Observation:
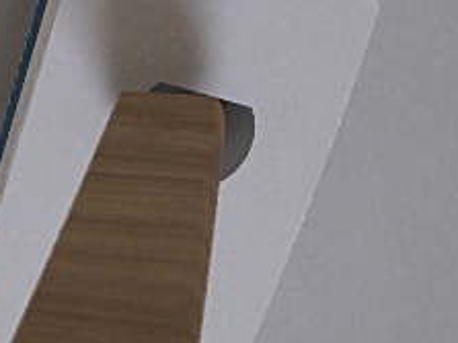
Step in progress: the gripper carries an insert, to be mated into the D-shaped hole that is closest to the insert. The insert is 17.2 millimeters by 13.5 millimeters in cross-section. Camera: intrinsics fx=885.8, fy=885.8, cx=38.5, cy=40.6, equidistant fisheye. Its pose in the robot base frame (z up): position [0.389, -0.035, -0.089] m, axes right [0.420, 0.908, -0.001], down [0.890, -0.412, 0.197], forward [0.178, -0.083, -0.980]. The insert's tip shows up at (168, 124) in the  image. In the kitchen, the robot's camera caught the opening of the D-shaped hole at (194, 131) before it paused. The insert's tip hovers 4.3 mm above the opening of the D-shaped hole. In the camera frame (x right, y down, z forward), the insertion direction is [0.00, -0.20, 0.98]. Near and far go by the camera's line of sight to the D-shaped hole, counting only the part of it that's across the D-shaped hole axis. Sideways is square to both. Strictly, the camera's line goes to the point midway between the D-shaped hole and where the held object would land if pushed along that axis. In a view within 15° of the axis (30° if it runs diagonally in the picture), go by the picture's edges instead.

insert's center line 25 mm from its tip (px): (148, 201)
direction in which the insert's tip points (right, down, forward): [0.23, -0.30, 0.93]
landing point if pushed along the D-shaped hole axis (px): (164, 116)
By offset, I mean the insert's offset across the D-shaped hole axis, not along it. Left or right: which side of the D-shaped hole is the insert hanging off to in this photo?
left
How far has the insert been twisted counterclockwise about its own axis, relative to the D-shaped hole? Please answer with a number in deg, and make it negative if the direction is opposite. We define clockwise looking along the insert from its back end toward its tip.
16
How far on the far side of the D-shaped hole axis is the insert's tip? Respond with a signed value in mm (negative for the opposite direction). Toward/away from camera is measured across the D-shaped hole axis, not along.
-4.5
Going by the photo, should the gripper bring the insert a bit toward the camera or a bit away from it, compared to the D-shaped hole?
A bit away from the camera, 4.5 mm.
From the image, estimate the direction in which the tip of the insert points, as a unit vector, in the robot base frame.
[0.00, 0.26, -0.97]
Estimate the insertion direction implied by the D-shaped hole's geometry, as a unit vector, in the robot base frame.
[0.00, 0.00, -1.00]
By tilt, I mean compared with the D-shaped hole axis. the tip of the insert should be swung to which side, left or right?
left
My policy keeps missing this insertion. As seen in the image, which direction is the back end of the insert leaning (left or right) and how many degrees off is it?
Left, 15 degrees
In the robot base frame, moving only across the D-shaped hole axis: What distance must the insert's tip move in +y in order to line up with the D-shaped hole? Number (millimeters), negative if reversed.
3.3
